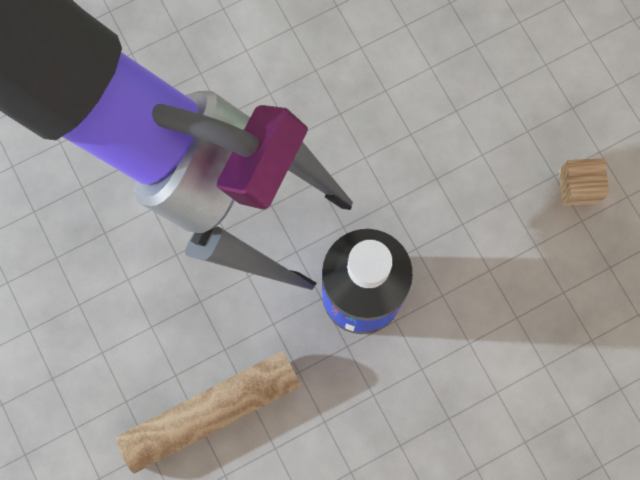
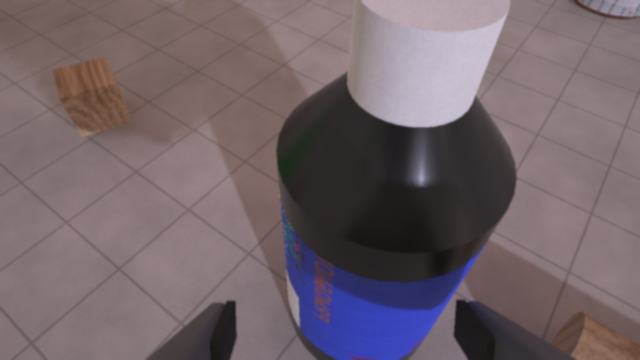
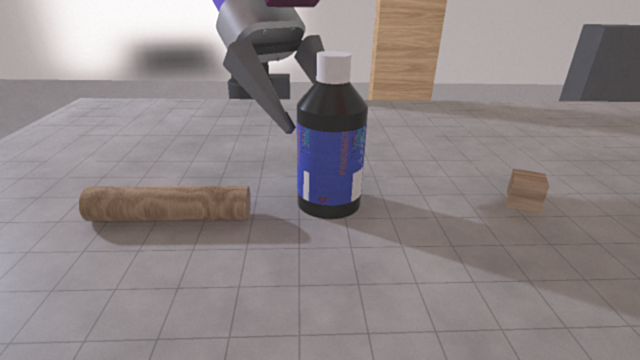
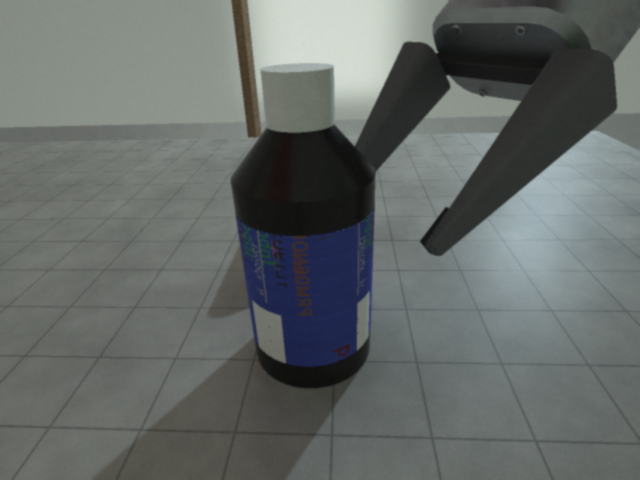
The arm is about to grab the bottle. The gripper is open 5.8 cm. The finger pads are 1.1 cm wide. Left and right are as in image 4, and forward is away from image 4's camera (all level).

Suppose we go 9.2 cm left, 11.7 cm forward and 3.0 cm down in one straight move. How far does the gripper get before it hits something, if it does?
About 3.1 cm
